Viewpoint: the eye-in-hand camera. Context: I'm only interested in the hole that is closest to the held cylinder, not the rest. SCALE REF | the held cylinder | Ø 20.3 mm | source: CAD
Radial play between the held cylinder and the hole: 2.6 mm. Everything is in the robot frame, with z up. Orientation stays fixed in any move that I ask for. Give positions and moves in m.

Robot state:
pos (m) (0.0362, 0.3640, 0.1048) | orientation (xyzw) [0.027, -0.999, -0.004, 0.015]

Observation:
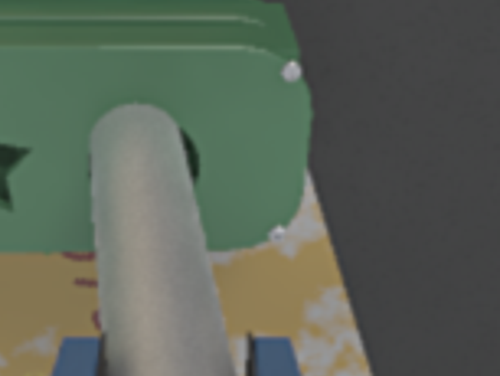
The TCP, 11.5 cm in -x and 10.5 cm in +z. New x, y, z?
(-0.0788, 0.3640, 0.2098)

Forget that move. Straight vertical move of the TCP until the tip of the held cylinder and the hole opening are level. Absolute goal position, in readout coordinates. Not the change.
(0.0362, 0.3640, 0.1037)
